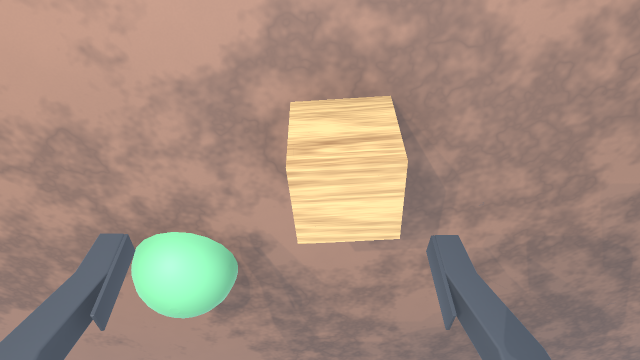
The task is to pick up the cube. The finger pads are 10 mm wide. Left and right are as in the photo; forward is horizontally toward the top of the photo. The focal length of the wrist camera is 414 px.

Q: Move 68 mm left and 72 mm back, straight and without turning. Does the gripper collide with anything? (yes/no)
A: no

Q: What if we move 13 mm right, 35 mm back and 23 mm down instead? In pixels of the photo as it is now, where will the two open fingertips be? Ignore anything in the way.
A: (198, 251) and (432, 252)

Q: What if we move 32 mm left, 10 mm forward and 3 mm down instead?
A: (36, 219) and (343, 220)
